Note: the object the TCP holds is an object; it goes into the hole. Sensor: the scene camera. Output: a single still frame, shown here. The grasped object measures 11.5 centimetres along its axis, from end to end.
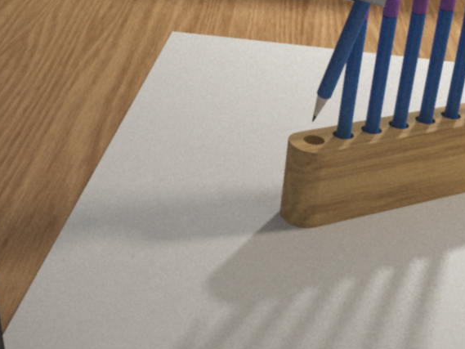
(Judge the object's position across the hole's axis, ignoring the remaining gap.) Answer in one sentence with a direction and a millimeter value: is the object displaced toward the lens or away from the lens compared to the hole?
It is displaced 2 mm toward the lens.
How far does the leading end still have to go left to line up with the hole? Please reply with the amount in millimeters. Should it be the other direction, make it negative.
-2
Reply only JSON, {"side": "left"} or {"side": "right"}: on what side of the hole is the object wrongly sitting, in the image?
{"side": "left"}
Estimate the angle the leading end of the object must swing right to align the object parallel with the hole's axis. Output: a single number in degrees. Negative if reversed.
12
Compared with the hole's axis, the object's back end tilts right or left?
Right
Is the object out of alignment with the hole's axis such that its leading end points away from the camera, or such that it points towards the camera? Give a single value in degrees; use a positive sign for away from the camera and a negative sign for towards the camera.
13
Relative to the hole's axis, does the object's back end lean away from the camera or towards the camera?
Towards
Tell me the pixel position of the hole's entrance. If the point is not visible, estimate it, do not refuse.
x=314, y=140
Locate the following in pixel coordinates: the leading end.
x=312, y=121
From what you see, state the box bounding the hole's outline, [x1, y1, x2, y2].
[303, 135, 324, 144]
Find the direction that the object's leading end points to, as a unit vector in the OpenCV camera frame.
[-0.24, 0.71, 0.66]
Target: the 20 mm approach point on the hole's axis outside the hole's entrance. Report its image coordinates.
x=318, y=109
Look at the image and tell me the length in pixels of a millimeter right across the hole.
1.7
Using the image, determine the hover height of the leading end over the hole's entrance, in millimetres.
13 mm
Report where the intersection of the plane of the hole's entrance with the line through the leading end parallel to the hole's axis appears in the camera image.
x=310, y=141
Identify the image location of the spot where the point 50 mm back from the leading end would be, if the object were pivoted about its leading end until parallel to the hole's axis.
x=323, y=39
